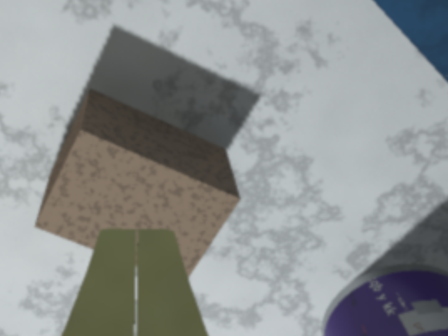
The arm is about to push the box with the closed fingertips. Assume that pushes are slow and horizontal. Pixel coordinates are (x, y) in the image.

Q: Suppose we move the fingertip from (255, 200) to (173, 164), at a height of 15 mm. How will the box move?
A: It slides, and turns counterclockwise by about 20° (seen from above).

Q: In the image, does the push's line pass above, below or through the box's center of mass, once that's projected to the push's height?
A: Above it

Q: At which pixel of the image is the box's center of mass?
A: (136, 185)

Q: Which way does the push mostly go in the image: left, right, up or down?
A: left
